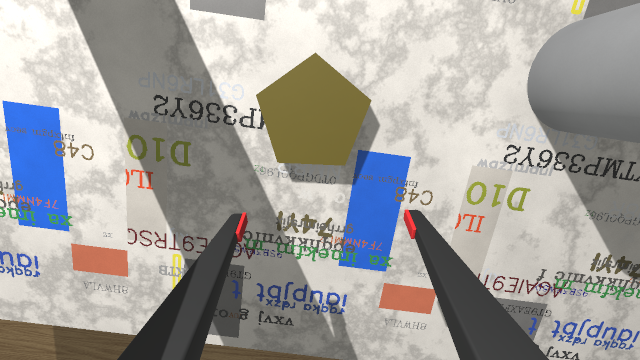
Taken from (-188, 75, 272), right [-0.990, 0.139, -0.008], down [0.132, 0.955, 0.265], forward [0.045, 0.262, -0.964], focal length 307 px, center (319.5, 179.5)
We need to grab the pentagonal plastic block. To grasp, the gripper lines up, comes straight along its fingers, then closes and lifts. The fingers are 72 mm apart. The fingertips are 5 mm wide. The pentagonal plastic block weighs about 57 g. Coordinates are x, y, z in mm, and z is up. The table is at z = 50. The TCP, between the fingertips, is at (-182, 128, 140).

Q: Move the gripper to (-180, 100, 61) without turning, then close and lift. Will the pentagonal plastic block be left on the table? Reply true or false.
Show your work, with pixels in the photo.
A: Open fingertips: (264, 135) and (369, 133)
Their height above the table: 11 mm
Way in: clear.
The fingers overlap it by 7 mm from their tips.
Width at the pads: 59 mm
Once gripped, the pads press on it about 20° from head-on.
Weight: about 57 g
Center of mass: (313, 116)
The pads can hold that.
Answer: false
